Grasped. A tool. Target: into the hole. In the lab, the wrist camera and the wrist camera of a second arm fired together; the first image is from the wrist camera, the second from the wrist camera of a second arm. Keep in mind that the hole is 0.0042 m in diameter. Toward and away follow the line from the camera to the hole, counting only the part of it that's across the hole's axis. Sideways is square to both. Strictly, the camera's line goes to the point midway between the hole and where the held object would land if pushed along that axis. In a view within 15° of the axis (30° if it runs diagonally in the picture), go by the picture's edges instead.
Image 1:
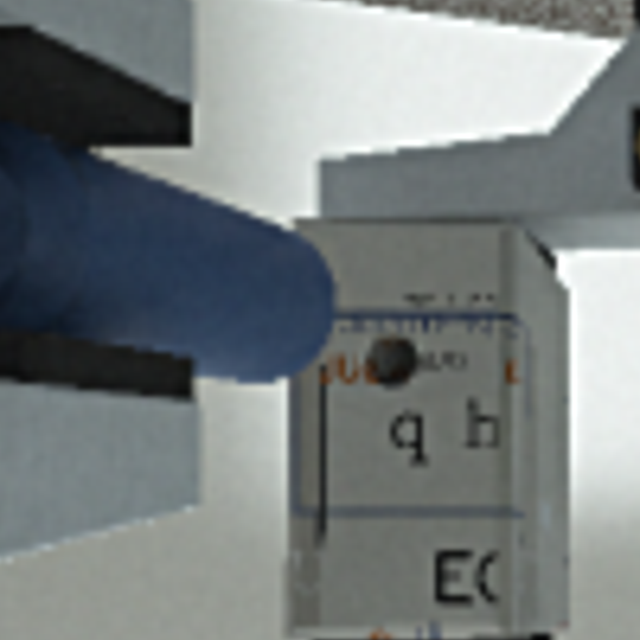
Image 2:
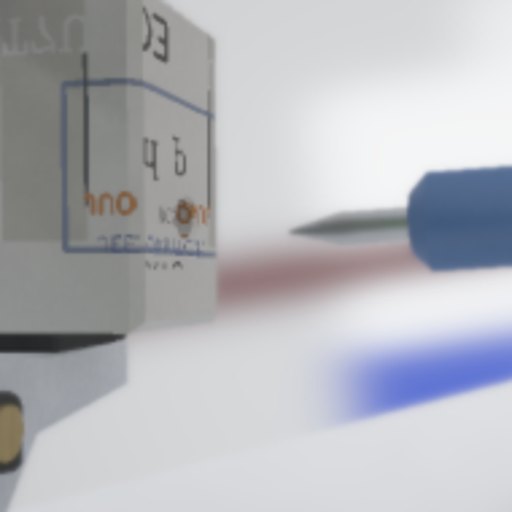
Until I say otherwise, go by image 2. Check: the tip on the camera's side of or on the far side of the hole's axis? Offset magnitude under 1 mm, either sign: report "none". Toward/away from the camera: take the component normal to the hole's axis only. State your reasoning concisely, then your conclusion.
Image 2: tip at (289, 232), hole at (187, 219)
Image 1: tip at (334, 322), hole at (390, 360)
Let g be the gap along the axis, d the offset away from image 2's camera, and s the offset downward in image 2
s ≈ 1.5 mm
In image 2 it looks 10.3 mm out along the axis: 0.89 g + 0.45 d = 10.3
In image 1 it looks 4.8 mm out along the axis: 0.25 g + 0.81 d + 0.53 s = 4.8
Solving: g = 10.8 mm, d = 1.6 mm
So: Far side

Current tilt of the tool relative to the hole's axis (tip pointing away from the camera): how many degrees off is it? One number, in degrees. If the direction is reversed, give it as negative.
-5

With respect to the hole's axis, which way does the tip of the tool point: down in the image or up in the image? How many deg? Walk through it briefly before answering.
Tip at (289, 232)
20 mm back along its center line: (476, 218)
If it were straight, that would be at (476, 229)
The difference has a component of 11.1 px up in the image
At about 9.71 px/mm, that's 11.1 / 9.71 = 1.1 mm
Its rear end leans asin(1.1 / 20) = 3° that way, so its tip points down in the image
So: Down, 3°

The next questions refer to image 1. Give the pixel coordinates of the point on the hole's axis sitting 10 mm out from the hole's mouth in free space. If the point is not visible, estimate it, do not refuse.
(359, 342)

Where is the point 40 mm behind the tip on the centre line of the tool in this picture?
(73, 256)

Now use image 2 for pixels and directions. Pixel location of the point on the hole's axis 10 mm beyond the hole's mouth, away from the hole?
(276, 217)

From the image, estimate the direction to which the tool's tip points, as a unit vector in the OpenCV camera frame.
[-0.99, 0.06, 0.08]

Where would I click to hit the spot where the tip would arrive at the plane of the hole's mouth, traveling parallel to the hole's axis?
(194, 233)

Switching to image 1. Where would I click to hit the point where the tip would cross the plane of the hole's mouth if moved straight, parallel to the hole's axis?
(369, 342)

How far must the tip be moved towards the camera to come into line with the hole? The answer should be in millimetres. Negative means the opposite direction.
2.2

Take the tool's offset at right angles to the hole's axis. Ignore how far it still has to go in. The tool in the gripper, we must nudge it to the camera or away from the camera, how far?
To the camera, 2.2 mm.

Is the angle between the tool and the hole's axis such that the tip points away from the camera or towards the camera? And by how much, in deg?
Towards, 2°
